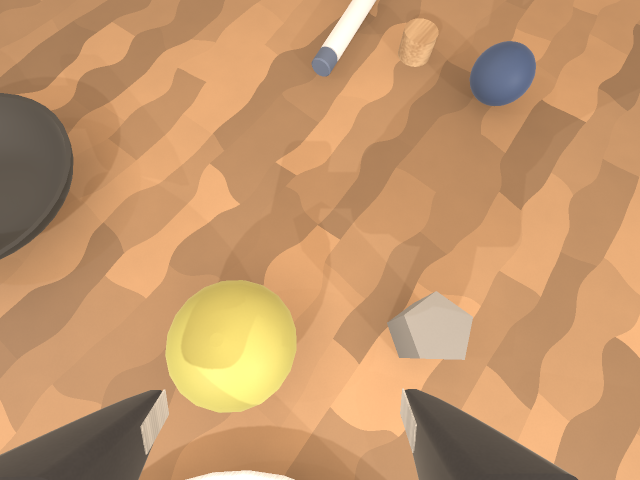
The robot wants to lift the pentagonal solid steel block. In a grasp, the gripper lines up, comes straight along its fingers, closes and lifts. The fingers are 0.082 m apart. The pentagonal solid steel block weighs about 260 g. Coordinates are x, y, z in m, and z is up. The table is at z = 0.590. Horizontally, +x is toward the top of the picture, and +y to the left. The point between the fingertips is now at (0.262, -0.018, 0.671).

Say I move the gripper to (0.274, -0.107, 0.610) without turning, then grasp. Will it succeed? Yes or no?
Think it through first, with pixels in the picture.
Open fingertips: (384, 360) and (534, 360)
Their height above the table: 0.020 m
Way in: clear.
The fingers overlap it by 0.006 m from their tips.
They meet a corner or a slope.
That's too steep for friction to hold.
Answer: No
